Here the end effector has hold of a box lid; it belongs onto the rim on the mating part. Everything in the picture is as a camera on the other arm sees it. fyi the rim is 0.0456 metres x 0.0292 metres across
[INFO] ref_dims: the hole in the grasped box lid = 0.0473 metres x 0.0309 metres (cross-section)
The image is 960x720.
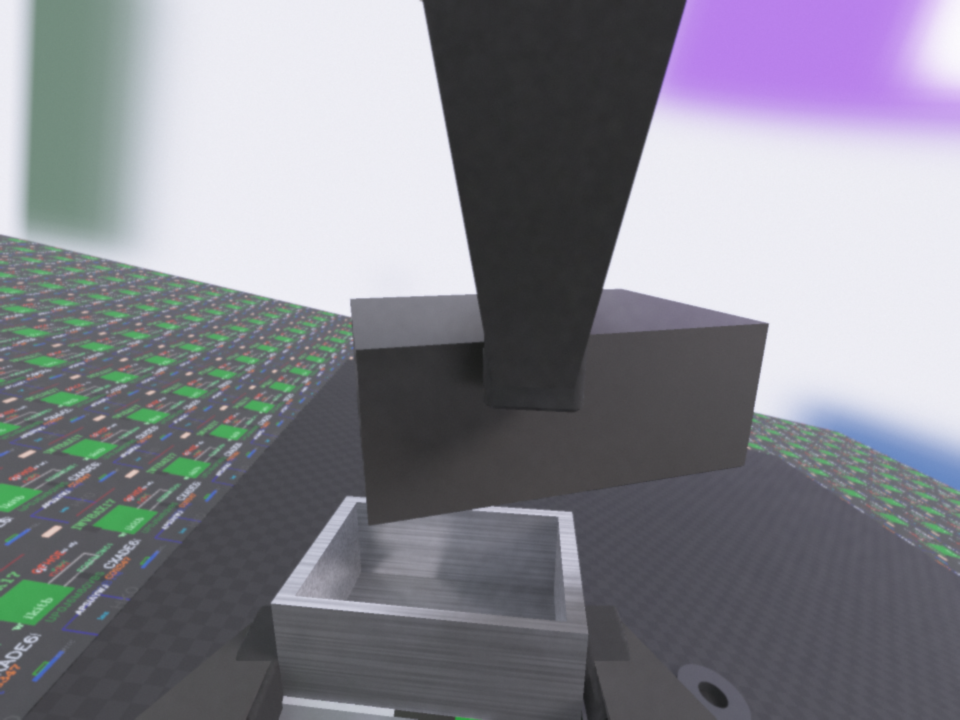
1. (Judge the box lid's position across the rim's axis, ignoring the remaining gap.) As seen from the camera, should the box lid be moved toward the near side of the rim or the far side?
far

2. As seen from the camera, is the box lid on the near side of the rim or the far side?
near

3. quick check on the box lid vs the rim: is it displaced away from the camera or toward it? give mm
toward the camera, 1 mm

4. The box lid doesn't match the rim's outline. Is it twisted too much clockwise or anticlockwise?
anticlockwise

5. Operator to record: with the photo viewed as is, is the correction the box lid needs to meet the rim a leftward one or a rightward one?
Leftward

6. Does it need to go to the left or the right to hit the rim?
left

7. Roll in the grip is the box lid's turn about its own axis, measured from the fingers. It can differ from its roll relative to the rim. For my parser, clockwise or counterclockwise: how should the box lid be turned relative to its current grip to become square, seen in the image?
clockwise
